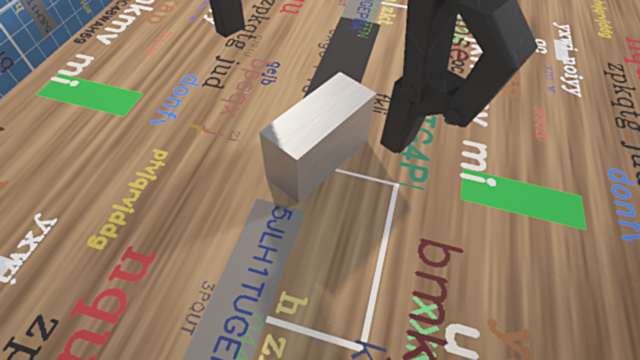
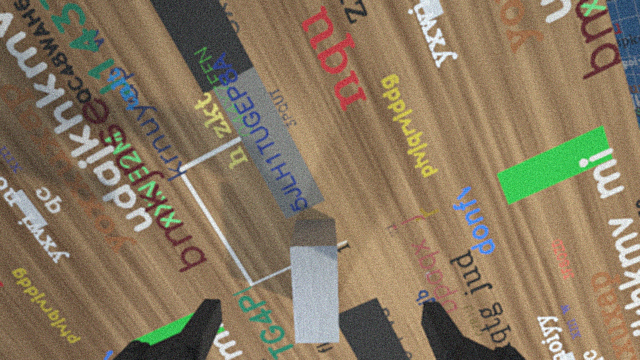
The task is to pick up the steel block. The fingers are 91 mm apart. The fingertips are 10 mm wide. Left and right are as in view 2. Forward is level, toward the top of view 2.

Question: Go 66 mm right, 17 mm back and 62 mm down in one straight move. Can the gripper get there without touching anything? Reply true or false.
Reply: false
